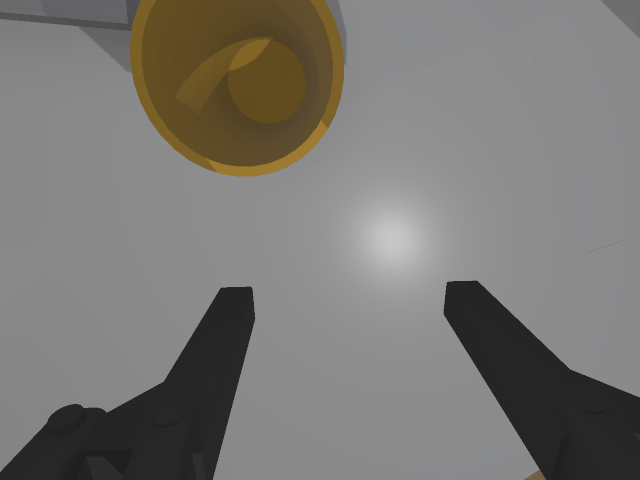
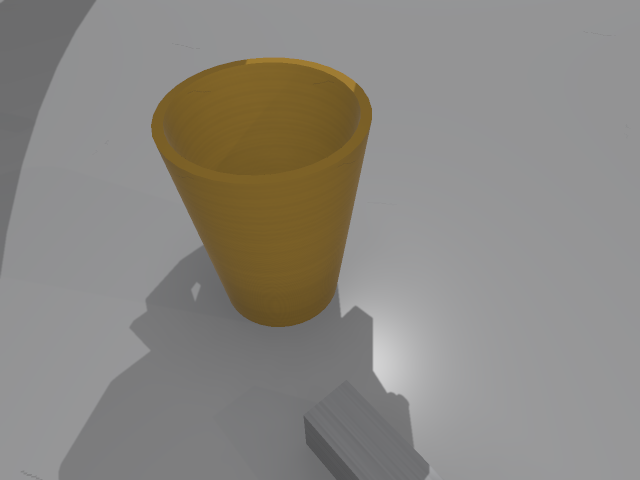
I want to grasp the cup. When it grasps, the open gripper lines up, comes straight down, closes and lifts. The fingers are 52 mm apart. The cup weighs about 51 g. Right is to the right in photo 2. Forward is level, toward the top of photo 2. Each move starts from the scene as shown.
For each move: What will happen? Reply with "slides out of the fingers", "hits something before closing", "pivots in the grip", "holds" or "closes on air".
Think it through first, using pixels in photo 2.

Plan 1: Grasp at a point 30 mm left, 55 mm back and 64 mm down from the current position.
Open fingertips: (194, 121) and (289, 183)
Their height above the table: 61 mm
Way in: clear.
The fingers overlap it by 23 mm from their tips.
Width at the pads: 4 mm
Once gripped, the pads press on it head-on.
Weight: about 51 g
Center of mass: (274, 213), 30 mm horizontally from the middle of where it's gripped
The pads can hold that.
Answer: holds

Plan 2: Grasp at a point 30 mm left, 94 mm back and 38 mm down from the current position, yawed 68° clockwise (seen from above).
Open fingertips: (153, 228) and (252, 109)
Their height above the table: 87 mm
Way in: clear.
Between the pads: nothing. They close 3 mm short of it.
Answer: closes on air

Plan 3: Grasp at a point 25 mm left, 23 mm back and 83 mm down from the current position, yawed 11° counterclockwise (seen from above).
Open fingertips: (218, 121) and (316, 160)
Their height above the table: 42 mm
Way in: a finger hits the cup at (309, 67).
Answer: hits something before closing

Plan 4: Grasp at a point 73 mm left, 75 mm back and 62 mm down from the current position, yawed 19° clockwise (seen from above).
Open fingertips: (87, 143) and (118, 236)
Their height above the table: 63 mm
Way in: clear.
Between the pads: nothing. They close 14 mm to the side of it.
Answer: closes on air

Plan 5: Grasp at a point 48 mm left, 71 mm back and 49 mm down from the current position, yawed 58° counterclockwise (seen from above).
Open fingertips: (85, 158) and (253, 131)
Their height above the table: 75 mm
Way in: clear.
The fingers overlap it by 8 mm from their tips.
Width at the pads: 4 mm
Once gripped, the pads press on it about 5° from head-on.
Weight: about 51 g
Center of mass: (274, 213), 31 mm horizontally from the middle of where it's gripped
The pads can hold that.
Answer: holds

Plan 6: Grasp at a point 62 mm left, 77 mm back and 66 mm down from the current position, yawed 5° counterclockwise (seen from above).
Open fingertips: (89, 166) and (188, 231)
Their height above the table: 59 mm
Way in: a finger hits the cup at (204, 173).
Answer: hits something before closing
